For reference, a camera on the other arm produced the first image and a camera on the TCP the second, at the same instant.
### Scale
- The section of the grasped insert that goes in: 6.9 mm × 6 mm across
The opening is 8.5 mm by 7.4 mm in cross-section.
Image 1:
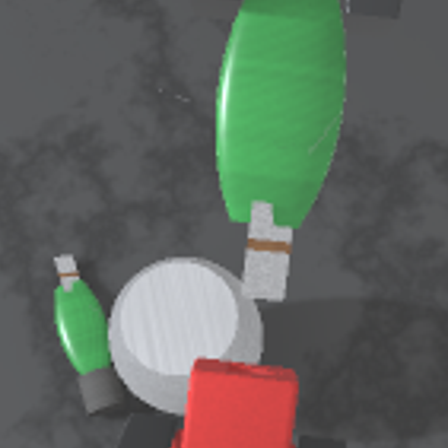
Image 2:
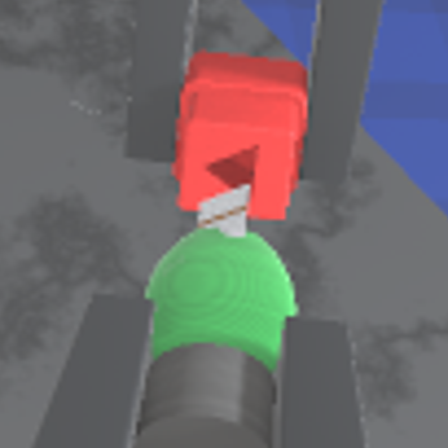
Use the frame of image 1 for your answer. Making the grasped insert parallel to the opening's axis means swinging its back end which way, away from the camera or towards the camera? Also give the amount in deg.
0°
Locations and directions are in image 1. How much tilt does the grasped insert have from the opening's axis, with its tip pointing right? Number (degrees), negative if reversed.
0
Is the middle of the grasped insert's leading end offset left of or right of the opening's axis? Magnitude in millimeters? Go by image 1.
0 mm
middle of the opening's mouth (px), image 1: (245, 369)
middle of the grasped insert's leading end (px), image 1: (255, 297)
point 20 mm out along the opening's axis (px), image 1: (263, 227)
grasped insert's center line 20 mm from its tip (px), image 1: (273, 152)
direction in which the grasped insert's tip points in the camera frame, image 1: [-0.12, 0.98, 0.14]
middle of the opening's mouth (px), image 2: (235, 172)
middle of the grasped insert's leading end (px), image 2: (231, 204)
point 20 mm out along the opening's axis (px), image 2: (228, 237)
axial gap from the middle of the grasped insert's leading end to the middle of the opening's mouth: 10 mm
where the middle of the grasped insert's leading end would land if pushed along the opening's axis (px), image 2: (235, 172)
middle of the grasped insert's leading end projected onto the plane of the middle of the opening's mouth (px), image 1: (245, 369)
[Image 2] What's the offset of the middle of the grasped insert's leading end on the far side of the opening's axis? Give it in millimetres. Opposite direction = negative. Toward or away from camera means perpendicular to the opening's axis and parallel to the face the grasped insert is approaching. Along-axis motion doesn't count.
0
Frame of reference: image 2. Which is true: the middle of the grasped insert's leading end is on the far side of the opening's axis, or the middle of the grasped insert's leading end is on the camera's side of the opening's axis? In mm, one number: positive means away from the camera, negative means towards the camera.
0
